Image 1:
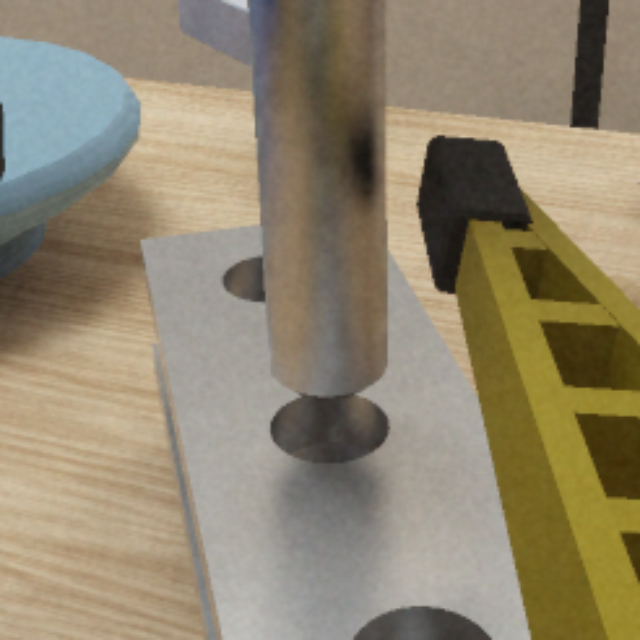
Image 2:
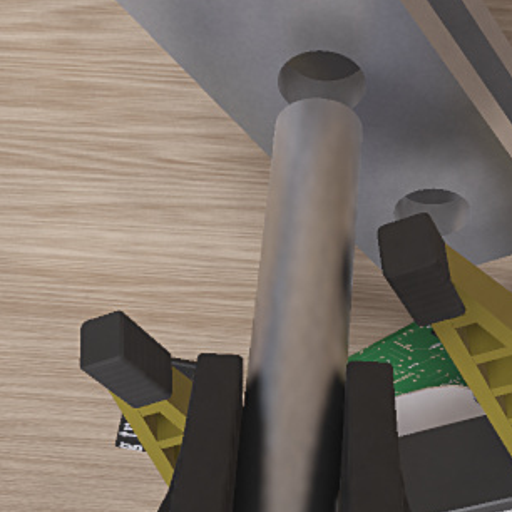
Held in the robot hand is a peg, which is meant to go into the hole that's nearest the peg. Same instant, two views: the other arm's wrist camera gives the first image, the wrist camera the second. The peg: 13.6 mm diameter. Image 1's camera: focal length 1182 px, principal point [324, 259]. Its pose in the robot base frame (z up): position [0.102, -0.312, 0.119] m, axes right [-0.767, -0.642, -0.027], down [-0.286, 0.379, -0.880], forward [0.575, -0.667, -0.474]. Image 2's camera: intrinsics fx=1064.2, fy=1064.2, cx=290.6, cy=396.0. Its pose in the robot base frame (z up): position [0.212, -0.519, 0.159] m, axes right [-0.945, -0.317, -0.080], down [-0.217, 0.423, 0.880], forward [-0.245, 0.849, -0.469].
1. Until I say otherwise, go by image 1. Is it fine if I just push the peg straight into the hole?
Yes. It's lined up and straight, so guide it straight in.
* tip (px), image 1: [328, 376]
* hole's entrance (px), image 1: [329, 426]
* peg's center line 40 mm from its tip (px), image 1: [318, 41]
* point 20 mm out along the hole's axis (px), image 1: [325, 279]
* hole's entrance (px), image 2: [321, 84]
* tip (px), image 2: [319, 119]
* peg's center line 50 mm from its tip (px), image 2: [294, 402]
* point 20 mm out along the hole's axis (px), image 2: [313, 183]
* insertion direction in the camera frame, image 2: [0.08, -0.88, 0.47]
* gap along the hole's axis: 7 mm
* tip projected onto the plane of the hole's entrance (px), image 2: [322, 85]
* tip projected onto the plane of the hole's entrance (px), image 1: [330, 427]
